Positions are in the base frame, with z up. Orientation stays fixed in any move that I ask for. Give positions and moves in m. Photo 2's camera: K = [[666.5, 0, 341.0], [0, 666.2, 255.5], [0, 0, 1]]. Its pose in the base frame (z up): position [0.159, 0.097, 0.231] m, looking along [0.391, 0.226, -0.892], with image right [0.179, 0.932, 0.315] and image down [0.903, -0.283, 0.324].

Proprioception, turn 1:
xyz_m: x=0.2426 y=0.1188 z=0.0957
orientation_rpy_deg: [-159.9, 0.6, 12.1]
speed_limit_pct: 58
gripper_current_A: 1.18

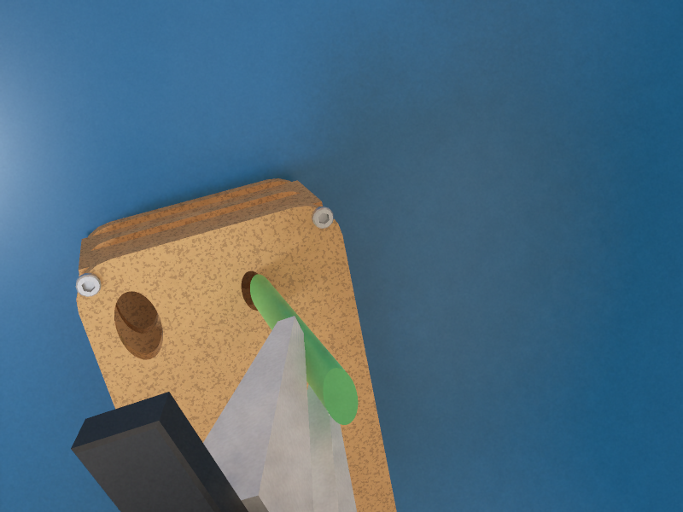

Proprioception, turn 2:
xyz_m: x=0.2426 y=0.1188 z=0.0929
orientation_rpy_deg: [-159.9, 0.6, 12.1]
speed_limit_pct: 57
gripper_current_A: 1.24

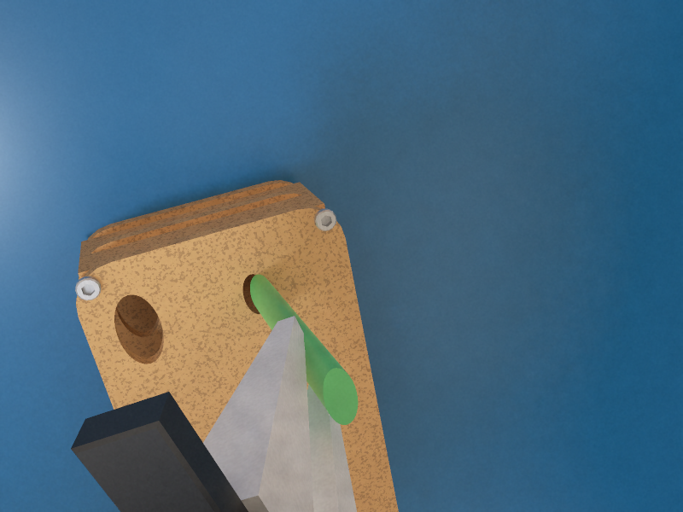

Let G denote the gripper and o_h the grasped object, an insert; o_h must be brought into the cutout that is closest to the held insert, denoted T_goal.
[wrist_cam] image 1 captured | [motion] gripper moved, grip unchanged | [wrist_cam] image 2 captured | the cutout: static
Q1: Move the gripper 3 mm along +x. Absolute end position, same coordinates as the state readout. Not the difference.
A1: x=0.2456 y=0.1188 z=0.0929
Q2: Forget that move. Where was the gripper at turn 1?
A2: x=0.2426 y=0.1188 z=0.0957
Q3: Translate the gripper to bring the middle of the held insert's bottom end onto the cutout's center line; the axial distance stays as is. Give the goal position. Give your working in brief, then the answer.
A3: Now at x=0.2426 y=0.1188 z=0.0929
Move by x=-0.0003 y=-0.0019 z=0.0000
x: 0.2426 - 0.0003 = 0.2423
y: 0.1188 - 0.0019 = 0.1169
z: 0.0929 + 0.0000 = 0.0929
Answer: x=0.2423 y=0.1169 z=0.0929
